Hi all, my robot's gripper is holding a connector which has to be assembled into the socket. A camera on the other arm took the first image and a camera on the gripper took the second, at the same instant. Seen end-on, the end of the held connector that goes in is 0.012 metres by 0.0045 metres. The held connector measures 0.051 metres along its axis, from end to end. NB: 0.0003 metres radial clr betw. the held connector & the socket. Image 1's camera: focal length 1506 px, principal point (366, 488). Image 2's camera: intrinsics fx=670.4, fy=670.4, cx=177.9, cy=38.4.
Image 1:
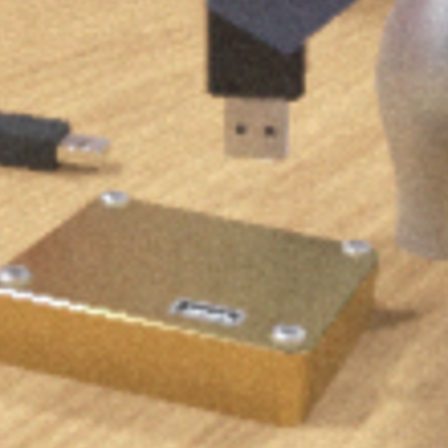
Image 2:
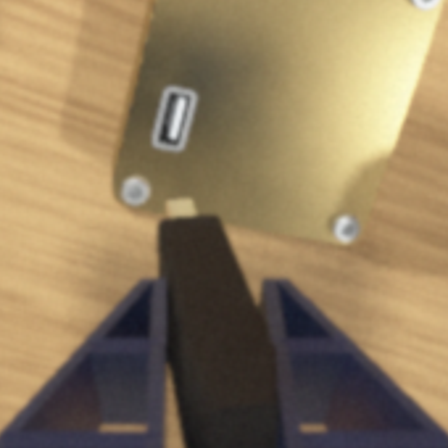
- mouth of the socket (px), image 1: (207, 312)
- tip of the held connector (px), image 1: (255, 157)
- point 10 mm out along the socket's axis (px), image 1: (210, 266)
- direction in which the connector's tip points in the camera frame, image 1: [-0.05, 0.89, 0.45]
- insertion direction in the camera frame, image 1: [-0.11, 0.86, 0.50]
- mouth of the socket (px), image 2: (174, 119)
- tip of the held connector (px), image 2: (179, 229)
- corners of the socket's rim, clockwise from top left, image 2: (169, 91), (191, 95), (178, 146), (156, 142)
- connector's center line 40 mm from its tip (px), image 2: (223, 386)
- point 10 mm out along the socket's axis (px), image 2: (177, 137)
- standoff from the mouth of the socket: 33.8 mm
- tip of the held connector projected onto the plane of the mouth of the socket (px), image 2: (167, 149)
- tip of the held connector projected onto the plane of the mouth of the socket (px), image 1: (243, 319)
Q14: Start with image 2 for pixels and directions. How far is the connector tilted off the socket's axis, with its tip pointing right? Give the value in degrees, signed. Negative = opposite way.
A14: -4
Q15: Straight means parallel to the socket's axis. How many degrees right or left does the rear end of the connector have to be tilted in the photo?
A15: 4° left.
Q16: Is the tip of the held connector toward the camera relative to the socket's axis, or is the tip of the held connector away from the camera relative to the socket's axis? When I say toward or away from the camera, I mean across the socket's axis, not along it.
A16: away
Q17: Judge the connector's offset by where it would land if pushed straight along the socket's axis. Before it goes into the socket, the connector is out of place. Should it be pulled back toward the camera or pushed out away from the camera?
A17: Pulled back
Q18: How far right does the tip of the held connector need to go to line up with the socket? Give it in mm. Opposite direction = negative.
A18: 2.7
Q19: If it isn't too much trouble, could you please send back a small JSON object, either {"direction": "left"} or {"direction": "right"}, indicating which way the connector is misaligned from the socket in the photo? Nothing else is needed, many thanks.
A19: {"direction": "left"}
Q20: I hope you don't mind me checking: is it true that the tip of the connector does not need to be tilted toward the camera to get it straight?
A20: No
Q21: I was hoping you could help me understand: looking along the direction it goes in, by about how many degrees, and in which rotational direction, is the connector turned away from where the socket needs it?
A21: 14° counterclockwise
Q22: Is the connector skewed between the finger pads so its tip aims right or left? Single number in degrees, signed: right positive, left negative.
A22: -8
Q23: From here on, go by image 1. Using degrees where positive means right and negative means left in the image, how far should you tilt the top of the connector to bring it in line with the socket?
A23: 4°
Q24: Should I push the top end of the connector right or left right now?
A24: Right
